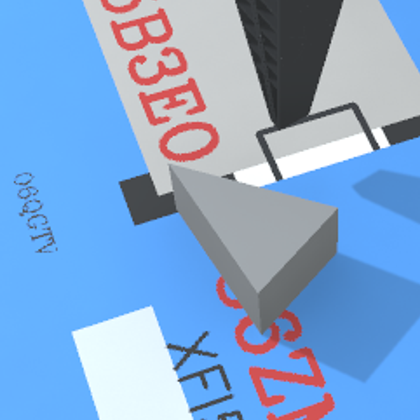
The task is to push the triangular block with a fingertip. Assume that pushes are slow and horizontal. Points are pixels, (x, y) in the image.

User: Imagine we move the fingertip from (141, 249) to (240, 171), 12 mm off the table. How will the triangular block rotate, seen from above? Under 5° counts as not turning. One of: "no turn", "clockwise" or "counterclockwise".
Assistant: clockwise

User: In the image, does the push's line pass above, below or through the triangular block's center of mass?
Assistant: Above it

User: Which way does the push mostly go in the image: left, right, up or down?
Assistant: right
